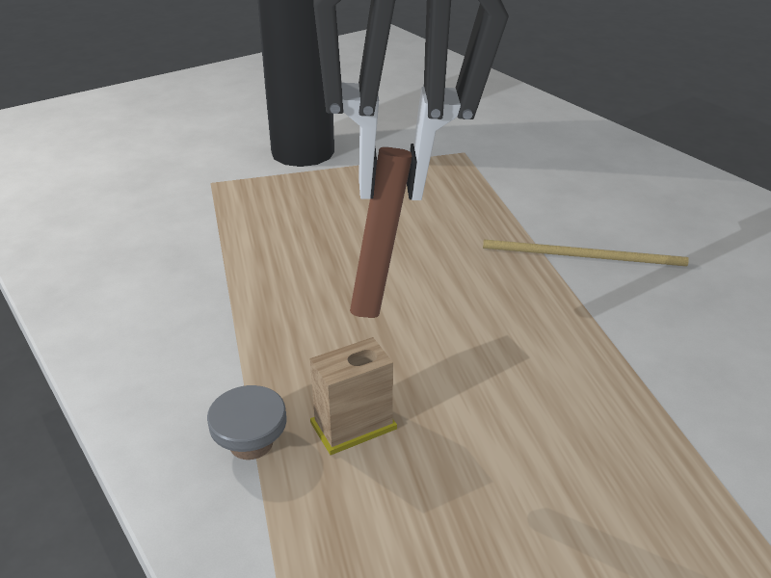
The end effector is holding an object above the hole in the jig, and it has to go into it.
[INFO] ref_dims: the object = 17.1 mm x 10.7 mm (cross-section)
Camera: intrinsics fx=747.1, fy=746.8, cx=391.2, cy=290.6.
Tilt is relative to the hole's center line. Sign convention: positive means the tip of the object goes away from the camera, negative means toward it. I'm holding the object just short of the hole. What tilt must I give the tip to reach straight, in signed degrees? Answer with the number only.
3
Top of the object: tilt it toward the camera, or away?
Toward
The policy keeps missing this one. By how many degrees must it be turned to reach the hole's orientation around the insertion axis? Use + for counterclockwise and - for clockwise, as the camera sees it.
23°
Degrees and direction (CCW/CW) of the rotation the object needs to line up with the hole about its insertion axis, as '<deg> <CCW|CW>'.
23 CCW
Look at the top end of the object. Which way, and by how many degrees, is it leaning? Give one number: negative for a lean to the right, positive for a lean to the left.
-10°
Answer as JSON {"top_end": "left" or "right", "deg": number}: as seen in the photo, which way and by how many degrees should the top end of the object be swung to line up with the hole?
{"top_end": "left", "deg": 10}
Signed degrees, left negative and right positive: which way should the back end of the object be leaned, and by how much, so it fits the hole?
-10°
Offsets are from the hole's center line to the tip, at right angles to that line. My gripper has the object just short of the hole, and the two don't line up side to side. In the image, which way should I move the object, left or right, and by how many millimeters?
Left, 1.9 mm
